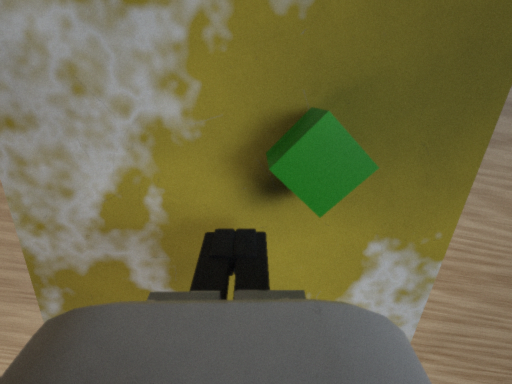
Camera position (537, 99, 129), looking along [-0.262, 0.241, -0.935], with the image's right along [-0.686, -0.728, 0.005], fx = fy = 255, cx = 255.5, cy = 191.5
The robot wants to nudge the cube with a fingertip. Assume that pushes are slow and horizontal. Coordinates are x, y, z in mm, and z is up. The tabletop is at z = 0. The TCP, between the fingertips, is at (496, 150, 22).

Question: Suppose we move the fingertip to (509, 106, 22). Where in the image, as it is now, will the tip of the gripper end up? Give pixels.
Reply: (288, 158)

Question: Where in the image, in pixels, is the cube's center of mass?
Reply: (315, 159)

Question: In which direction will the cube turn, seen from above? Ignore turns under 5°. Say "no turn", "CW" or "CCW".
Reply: CW
